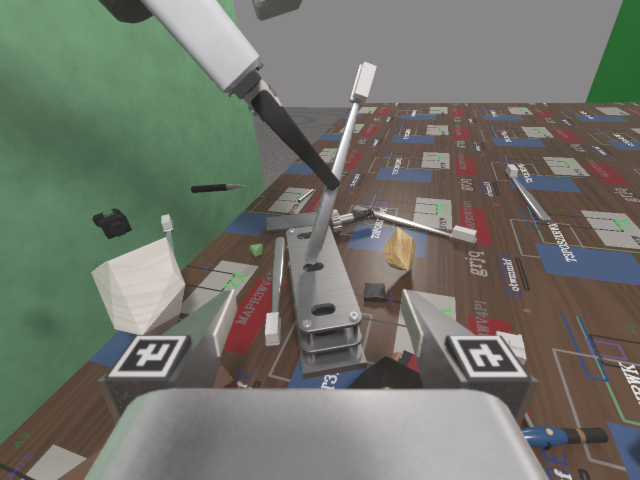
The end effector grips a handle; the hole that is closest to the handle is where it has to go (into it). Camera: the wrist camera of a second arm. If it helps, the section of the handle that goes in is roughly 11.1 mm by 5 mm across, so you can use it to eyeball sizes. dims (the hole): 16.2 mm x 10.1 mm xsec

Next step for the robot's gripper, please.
Tilt the handle's top 21° left and 26° to the near side, pivoting on its bottom. Turn it 5° counterclockwise, as seen from its top. Move the handle 2.2 mm right. Then push it straight in.
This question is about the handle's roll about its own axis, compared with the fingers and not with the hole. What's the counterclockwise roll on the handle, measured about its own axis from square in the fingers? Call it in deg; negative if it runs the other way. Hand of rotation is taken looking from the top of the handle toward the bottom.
-7
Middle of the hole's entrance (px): (313, 266)
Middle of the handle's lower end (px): (310, 263)
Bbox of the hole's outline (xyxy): [302, 262, 323, 271]
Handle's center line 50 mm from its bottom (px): (328, 199)
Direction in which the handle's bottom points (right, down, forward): [-0.28, 0.96, 0.10]
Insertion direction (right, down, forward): [0.06, 0.83, 0.55]
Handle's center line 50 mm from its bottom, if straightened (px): (304, 204)
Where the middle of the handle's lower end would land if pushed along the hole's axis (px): (310, 267)
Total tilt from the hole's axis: 33°
